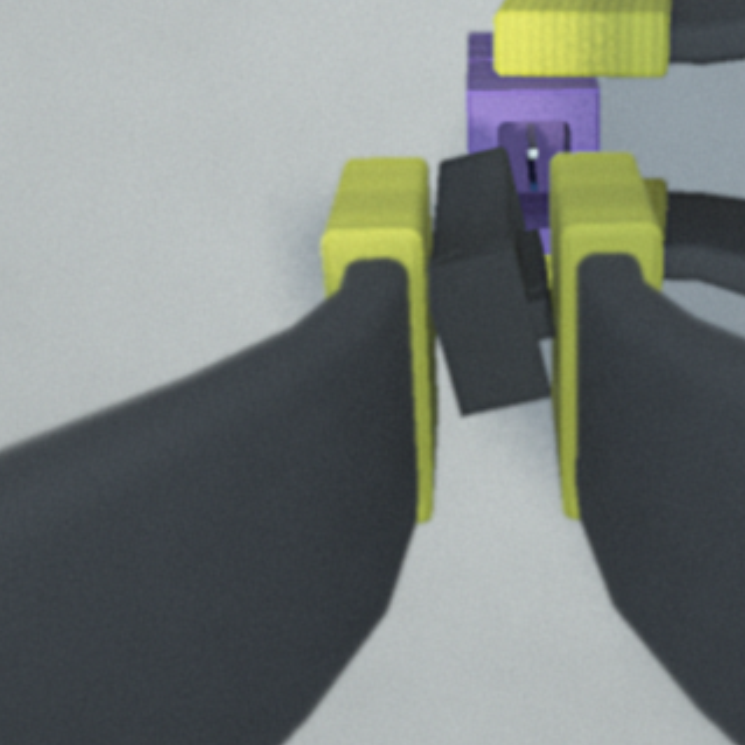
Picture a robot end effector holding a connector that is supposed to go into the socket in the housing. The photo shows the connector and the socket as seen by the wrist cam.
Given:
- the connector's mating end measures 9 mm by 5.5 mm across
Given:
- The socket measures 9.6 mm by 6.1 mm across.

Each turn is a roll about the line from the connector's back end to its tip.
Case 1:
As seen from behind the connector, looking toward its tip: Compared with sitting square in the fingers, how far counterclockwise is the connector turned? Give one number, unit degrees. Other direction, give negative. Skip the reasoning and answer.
12

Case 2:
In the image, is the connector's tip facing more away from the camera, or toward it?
away
